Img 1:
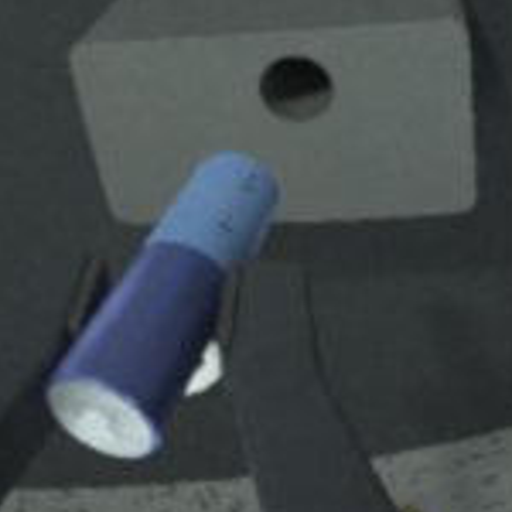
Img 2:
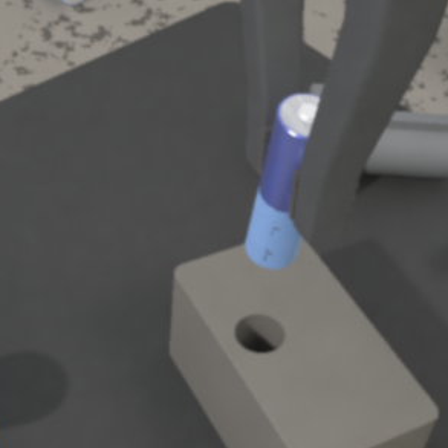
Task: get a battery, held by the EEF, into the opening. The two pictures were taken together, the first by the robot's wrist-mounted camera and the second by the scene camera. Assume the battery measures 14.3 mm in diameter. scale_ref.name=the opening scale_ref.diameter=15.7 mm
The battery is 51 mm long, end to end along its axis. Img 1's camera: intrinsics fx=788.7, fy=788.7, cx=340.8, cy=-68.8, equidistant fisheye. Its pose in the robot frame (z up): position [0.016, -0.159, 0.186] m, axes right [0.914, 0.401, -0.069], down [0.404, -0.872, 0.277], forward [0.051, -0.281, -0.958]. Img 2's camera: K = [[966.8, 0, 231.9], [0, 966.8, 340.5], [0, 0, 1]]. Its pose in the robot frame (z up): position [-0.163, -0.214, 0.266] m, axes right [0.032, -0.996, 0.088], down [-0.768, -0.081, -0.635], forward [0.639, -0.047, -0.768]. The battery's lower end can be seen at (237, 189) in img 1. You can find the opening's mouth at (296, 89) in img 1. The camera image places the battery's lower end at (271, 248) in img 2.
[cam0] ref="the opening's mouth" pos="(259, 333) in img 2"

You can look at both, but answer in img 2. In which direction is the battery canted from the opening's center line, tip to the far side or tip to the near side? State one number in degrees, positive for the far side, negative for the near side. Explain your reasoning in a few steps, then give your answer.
If it were straight, the battery would be seen about 46° from end-on
It's seen about 39° from end-on
Its rear end leans 46 - 39 = 7° to the near side, so its tip points to the far side
So: 7
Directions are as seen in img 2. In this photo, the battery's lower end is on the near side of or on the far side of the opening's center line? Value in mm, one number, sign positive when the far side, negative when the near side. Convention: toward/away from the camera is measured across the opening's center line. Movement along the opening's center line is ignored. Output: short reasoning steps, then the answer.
Img 2: tip at (271, 248), opening at (259, 333)
Img 1: tip at (237, 189), opening at (296, 89)
Let g be the gap along the axis, d the offset away from img 2's camera, and s the offset to the right in img 2
s ≈ -0.8 mm
In img 2 it looks 23.1 mm out along the axis: 0.65 g + 0.76 d = 23.1
In img 1 it looks -5.0 mm across the axis (right is positive): 0.96 d - 0.28 s = -5.0
Solving: g = 41.9 mm, d = -5.4 mm
So: -5.4
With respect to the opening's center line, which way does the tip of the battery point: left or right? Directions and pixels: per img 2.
Left
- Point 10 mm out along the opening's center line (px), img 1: (290, 113)
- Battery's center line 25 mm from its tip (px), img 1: (179, 287)
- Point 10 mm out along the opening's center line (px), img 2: (263, 312)
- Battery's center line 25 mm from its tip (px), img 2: (288, 187)
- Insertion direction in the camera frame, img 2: [-0.09, 0.63, 0.77]
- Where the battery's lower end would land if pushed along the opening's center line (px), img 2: (254, 346)
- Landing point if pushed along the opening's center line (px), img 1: (275, 74)
